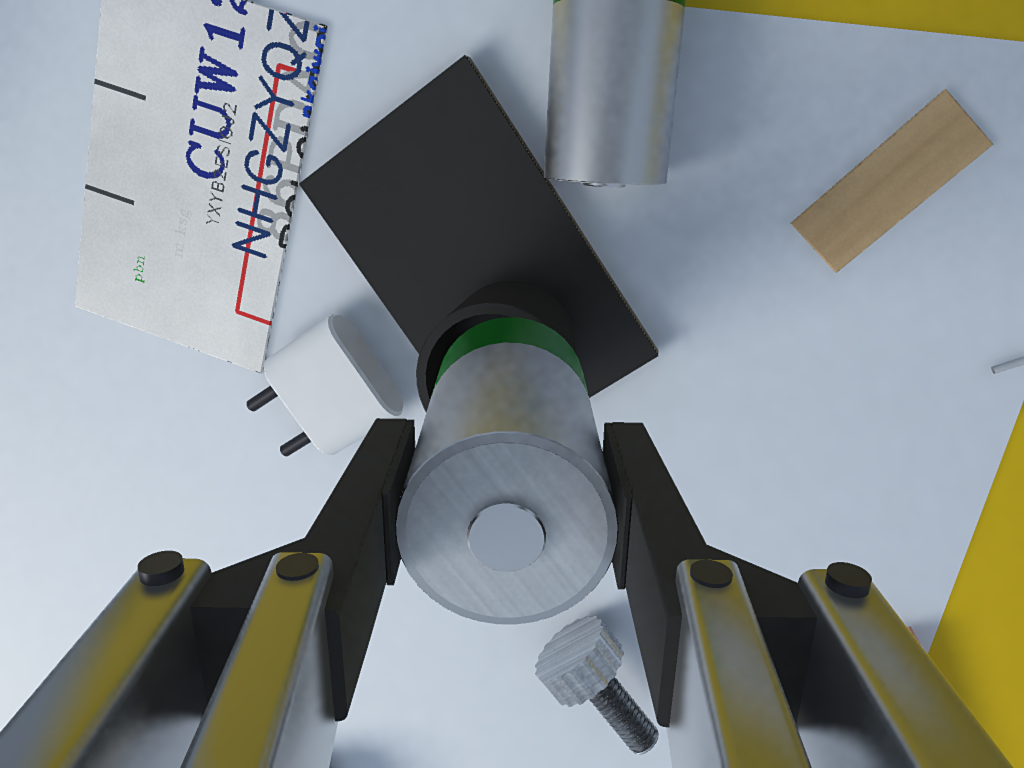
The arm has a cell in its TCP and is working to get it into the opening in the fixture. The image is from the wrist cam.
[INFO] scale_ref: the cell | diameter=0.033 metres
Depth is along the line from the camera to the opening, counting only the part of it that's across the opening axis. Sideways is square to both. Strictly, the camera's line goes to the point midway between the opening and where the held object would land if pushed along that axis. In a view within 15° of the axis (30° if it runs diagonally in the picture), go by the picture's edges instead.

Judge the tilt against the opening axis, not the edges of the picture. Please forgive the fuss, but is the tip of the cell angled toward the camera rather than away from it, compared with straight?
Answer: Yes
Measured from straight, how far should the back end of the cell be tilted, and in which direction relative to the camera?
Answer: 2°, toward the camera
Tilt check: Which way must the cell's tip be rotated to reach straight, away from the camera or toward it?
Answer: The tip must be rotated 2° away from the camera.
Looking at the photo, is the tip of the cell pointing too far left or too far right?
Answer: It's pointing too far left.
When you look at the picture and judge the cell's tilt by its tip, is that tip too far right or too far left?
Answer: The tip is too far left.
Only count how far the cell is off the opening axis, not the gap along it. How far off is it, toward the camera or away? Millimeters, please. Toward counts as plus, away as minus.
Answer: +5.3 mm
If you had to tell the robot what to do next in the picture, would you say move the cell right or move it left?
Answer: I'd say move it left.
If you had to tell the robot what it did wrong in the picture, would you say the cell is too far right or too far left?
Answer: I'd say it's too far right.
